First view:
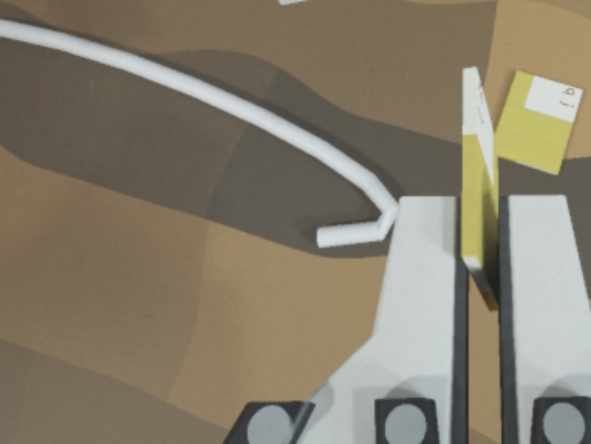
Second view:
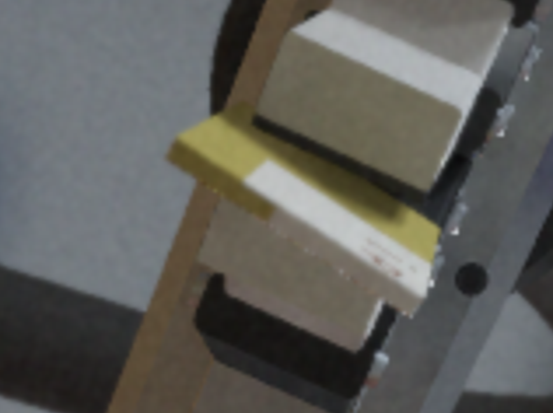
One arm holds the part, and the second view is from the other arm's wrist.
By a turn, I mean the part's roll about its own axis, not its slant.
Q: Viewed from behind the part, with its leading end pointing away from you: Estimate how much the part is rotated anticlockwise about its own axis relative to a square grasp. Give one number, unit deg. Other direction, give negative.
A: 8.8

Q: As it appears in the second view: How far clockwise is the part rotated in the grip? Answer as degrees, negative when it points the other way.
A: 8.8
